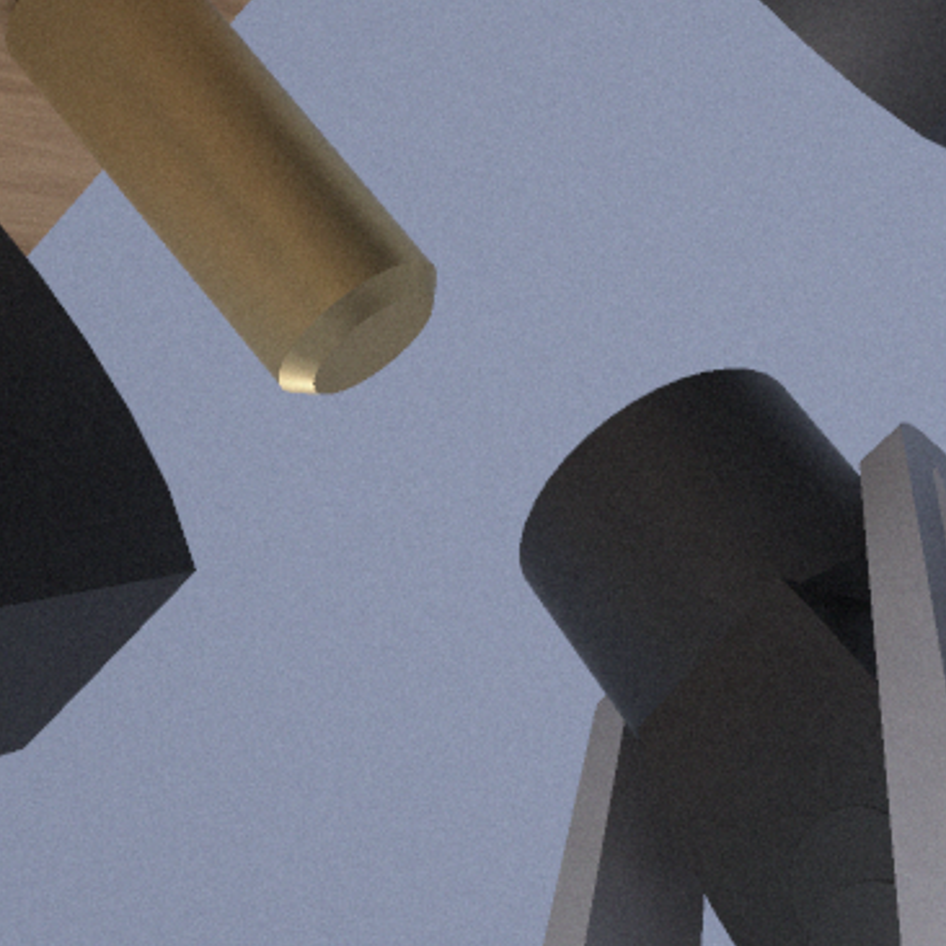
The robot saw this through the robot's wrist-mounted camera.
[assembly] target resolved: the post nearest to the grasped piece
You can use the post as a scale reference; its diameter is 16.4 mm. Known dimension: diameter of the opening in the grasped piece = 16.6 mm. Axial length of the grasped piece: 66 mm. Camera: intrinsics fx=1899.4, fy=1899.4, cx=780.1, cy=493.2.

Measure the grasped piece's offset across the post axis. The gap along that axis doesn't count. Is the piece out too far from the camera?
No
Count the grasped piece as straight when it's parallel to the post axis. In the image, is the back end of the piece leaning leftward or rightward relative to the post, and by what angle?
Leftward, 2.8°
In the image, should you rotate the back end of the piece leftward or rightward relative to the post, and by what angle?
Rightward, 2.8°
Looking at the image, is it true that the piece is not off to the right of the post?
No
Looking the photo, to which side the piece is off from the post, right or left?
Right
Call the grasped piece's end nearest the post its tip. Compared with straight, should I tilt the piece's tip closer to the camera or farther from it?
Closer to the camera.
